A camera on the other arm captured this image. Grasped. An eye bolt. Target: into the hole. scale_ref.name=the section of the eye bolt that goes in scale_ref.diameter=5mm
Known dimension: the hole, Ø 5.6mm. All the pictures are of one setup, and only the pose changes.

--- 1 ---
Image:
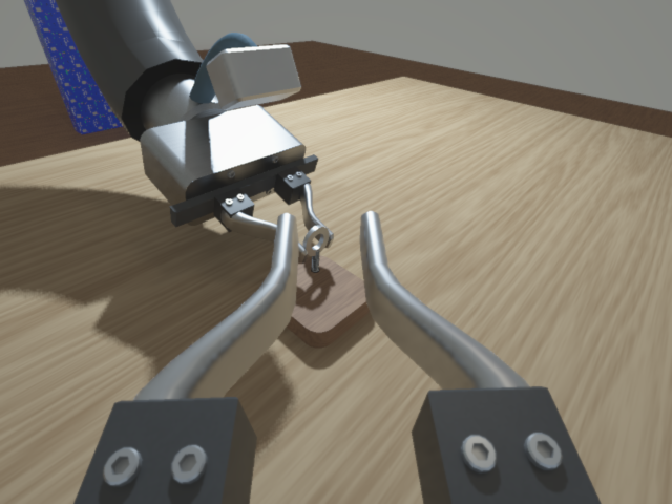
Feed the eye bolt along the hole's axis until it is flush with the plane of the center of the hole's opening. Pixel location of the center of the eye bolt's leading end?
[315, 269]

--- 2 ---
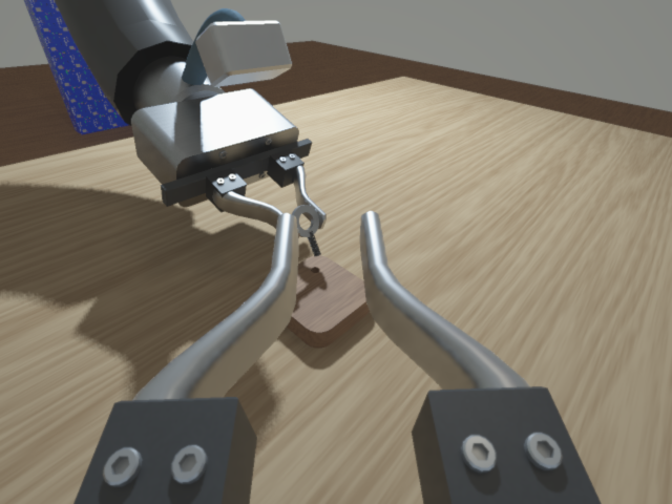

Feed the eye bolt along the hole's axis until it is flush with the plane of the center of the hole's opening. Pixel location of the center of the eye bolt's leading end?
[317, 269]

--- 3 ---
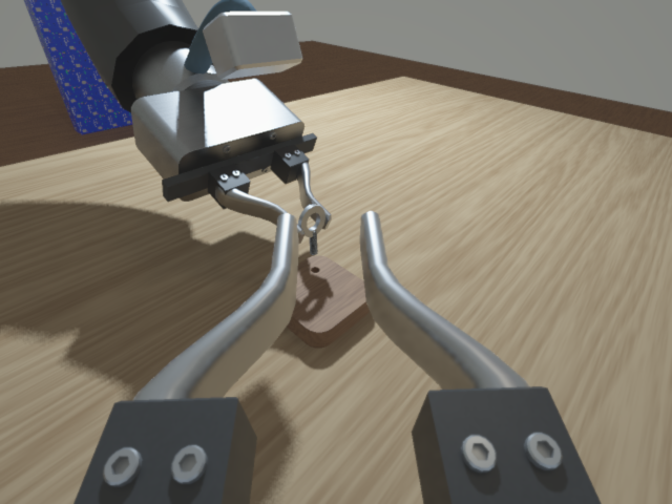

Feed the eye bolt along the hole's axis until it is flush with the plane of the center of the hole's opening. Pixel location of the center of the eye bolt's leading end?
[313, 268]

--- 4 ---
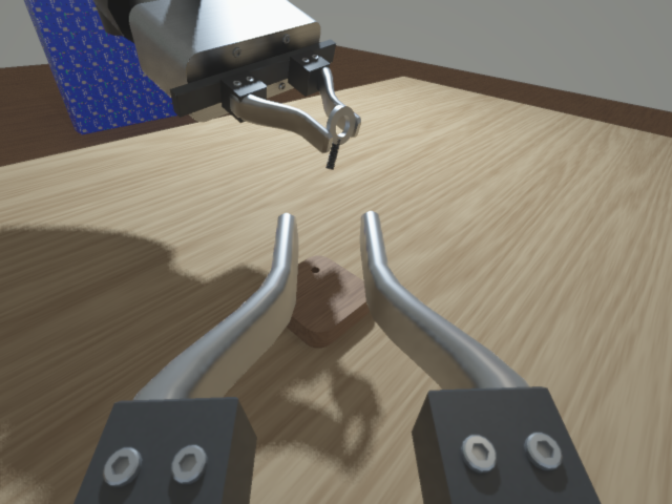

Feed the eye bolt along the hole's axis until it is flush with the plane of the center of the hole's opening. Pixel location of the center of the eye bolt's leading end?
[325, 263]

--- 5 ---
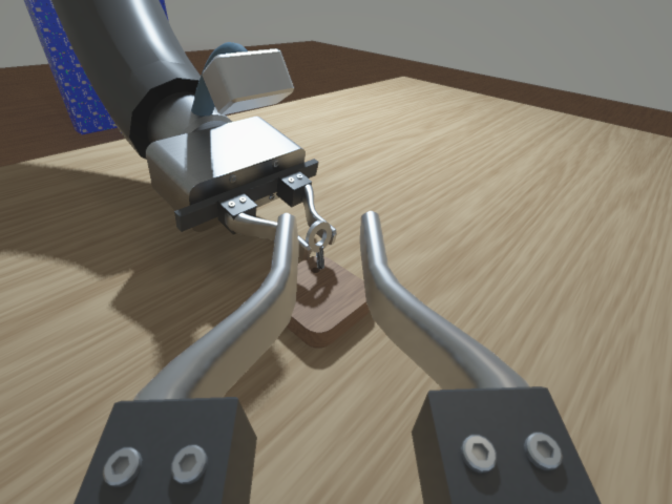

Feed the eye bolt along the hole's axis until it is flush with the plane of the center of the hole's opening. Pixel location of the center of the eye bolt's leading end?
[320, 269]
